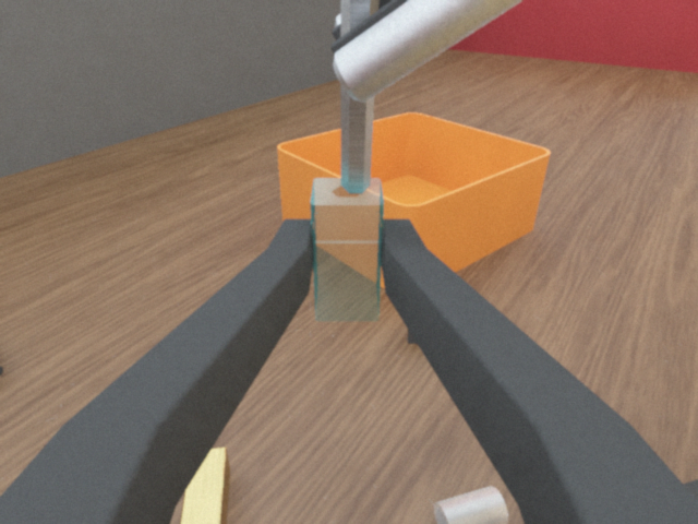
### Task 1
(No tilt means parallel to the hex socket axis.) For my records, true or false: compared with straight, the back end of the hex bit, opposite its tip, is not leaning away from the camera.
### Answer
True
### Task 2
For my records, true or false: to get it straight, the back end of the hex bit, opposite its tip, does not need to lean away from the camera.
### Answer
False
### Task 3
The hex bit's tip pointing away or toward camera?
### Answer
away
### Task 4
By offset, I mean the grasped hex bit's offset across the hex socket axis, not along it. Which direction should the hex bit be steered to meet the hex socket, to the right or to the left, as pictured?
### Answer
It should be steered to the left.
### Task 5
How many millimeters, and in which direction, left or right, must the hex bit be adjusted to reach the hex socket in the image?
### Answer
2.3 mm, left
